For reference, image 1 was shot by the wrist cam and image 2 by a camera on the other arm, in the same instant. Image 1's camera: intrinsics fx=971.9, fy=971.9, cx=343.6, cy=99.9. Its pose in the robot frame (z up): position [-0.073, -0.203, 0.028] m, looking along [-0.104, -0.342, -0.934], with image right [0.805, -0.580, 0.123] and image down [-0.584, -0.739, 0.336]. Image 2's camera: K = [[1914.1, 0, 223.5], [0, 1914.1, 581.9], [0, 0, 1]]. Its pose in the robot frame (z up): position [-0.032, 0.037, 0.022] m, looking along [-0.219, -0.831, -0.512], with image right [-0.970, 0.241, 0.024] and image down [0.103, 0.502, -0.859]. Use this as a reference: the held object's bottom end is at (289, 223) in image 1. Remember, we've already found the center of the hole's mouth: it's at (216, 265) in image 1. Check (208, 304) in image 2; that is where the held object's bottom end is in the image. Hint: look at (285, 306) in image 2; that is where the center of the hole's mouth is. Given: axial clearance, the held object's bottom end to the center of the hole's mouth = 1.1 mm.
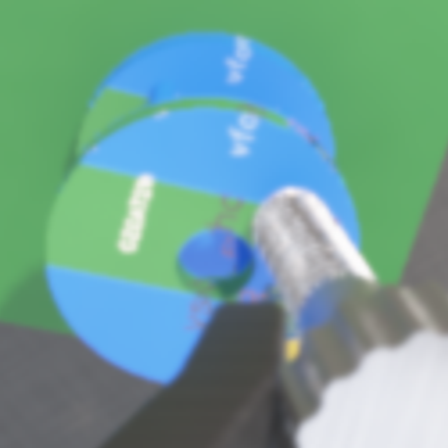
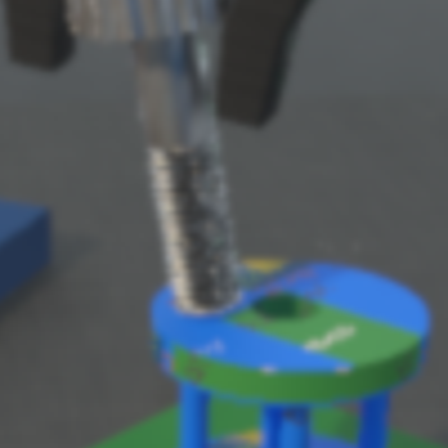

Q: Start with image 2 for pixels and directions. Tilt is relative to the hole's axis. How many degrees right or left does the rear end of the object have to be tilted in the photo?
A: 10° right.
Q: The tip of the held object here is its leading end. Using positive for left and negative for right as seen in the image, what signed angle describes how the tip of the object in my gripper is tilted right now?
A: -10°
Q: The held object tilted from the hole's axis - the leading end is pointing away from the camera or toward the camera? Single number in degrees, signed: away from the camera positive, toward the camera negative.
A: 0
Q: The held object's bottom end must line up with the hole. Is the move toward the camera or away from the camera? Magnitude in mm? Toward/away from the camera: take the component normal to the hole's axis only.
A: away, 3 mm
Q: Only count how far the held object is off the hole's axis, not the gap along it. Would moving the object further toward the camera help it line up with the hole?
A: No
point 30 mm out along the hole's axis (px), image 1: (216, 381)
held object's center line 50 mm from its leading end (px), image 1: (396, 403)
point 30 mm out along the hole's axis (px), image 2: (292, 138)
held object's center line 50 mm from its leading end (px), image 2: (161, 15)
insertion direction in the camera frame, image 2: [-0.02, 0.86, 0.51]
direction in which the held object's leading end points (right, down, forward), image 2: [0.15, 0.85, 0.50]
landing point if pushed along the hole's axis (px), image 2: (208, 310)
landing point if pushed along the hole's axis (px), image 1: (289, 220)
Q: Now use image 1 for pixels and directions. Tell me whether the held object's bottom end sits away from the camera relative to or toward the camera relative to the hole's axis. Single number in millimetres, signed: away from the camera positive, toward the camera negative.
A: -7
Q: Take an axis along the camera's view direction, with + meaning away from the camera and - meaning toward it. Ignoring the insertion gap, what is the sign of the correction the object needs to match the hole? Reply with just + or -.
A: +
